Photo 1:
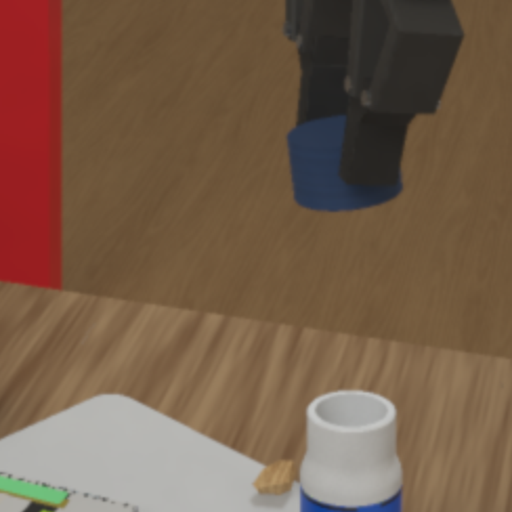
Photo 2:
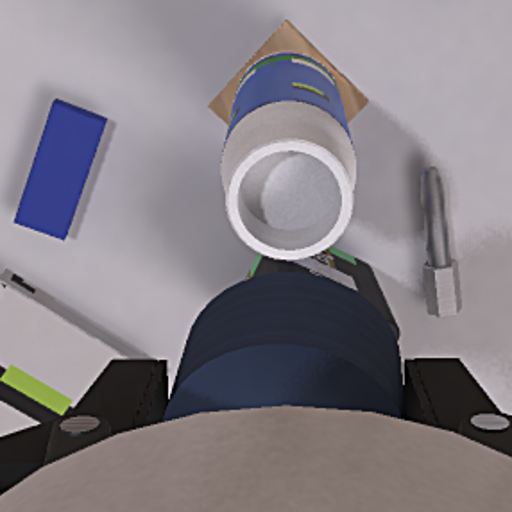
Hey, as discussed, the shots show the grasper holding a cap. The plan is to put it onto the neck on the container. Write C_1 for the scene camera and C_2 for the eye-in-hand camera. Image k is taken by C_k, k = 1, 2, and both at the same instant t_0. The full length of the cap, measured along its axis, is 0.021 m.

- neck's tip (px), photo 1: (351, 410)
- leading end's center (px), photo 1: (348, 193)
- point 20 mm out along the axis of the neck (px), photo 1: (351, 358)
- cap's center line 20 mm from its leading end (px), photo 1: (342, 133)
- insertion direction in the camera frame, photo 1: [-0.02, 0.87, 0.49]
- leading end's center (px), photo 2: (292, 366)
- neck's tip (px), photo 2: (289, 201)
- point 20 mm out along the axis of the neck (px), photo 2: (290, 230)
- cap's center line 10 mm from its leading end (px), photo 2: (288, 403)
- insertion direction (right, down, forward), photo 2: [-0.03, -0.41, 0.91]
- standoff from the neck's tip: 79.8 mm
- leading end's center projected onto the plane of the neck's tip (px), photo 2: (289, 207)
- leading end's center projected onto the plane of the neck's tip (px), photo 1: (347, 410)

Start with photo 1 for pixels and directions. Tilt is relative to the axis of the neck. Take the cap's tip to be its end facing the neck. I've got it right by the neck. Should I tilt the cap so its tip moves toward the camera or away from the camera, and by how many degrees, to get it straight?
Tip away from the camera, 2.2°

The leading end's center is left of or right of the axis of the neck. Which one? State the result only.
left

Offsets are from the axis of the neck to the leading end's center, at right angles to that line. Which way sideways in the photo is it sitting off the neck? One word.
left

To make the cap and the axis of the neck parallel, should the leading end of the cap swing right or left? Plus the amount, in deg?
left, 6.1°

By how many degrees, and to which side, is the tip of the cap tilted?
6.1° to the right

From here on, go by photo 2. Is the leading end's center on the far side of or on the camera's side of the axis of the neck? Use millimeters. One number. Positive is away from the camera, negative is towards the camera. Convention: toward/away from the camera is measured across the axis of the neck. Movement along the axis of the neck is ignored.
1.4

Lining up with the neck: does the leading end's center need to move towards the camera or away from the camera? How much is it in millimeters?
towards, 1.4 mm
